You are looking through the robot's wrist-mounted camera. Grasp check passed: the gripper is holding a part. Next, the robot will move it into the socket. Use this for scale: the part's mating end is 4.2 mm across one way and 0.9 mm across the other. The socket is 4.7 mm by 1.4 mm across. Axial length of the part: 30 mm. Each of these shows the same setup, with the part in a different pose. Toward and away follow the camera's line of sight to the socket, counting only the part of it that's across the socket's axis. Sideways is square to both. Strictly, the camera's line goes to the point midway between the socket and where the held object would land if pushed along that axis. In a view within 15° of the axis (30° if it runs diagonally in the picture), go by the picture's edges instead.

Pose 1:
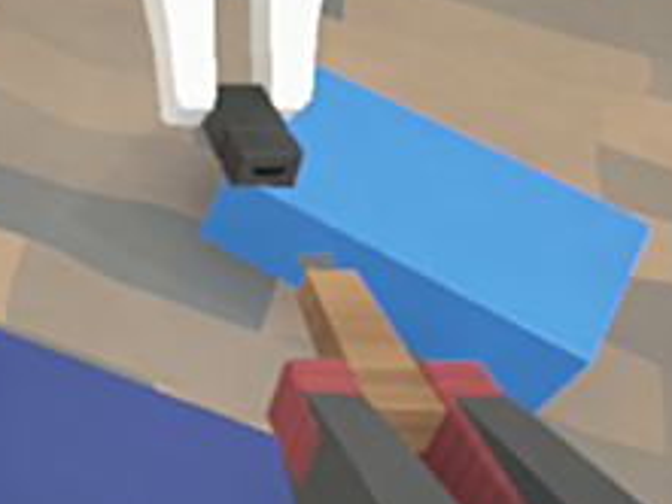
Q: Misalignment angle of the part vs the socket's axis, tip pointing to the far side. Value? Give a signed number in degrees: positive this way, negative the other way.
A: -1

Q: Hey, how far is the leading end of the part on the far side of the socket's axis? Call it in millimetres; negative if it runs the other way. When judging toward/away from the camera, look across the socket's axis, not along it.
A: -1.1

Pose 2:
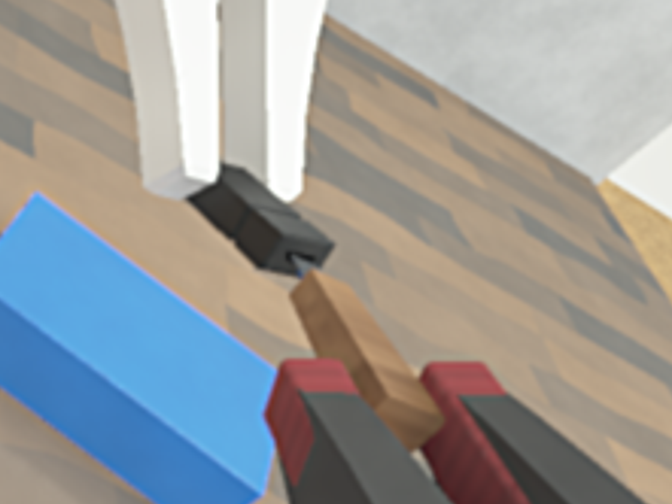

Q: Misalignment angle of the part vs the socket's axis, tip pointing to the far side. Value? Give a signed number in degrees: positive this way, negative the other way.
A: 9

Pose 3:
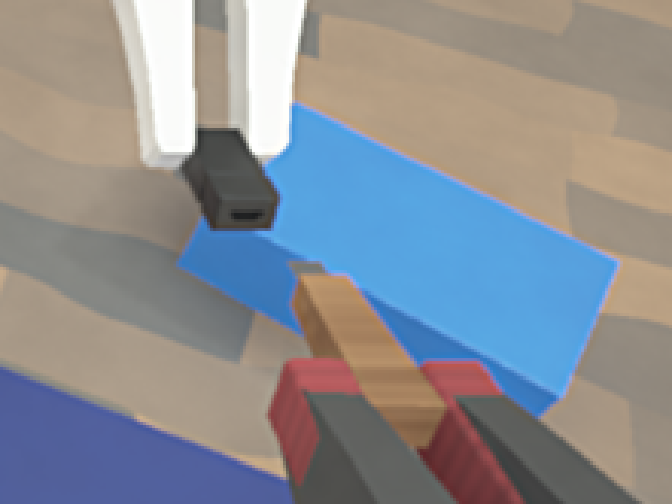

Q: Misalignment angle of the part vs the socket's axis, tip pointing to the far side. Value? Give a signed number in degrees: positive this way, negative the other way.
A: 0

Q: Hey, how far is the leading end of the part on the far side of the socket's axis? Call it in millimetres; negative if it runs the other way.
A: -3.9

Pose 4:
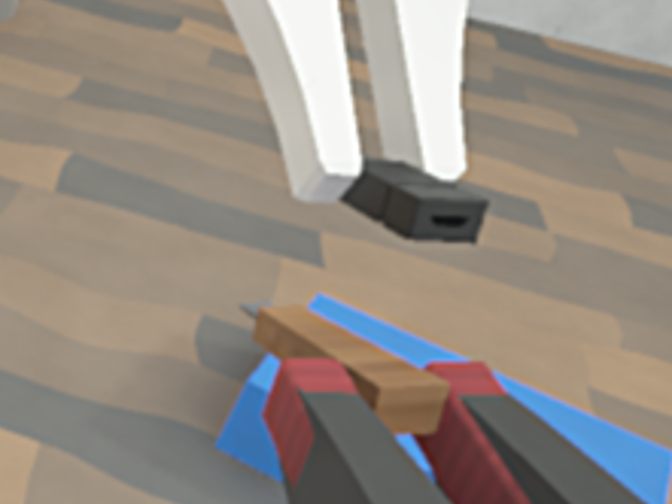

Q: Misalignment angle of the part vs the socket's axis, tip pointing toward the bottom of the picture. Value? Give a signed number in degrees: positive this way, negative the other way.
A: 0

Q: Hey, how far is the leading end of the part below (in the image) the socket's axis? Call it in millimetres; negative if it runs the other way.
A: 10.6

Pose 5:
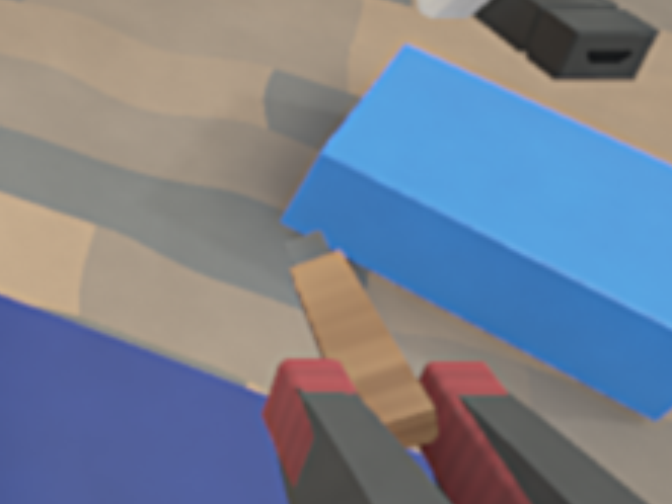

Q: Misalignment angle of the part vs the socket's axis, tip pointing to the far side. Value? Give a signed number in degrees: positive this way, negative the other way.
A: -8

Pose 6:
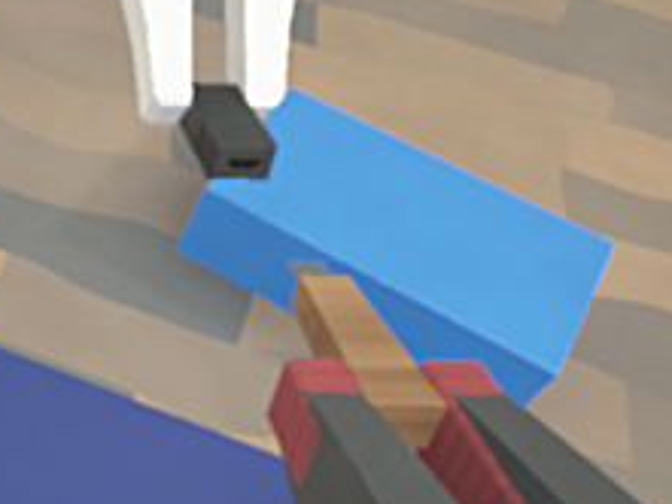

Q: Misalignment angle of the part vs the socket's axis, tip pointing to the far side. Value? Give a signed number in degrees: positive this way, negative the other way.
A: 0

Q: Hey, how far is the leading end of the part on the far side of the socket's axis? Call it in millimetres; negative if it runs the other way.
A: -0.1

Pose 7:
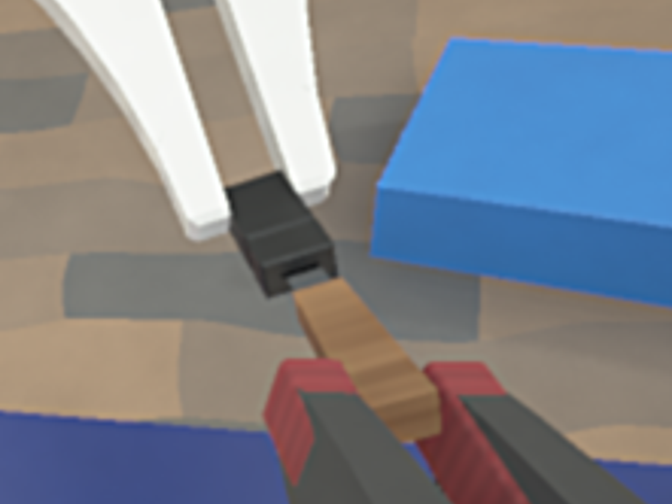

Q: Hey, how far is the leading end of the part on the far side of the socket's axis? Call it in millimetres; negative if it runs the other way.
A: 0.0

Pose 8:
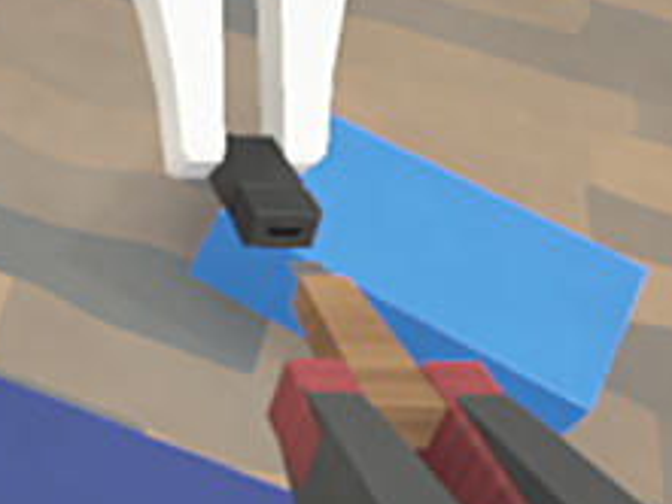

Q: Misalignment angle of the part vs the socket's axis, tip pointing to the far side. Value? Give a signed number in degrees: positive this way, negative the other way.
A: 0

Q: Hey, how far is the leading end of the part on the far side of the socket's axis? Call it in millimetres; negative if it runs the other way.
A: 0.0
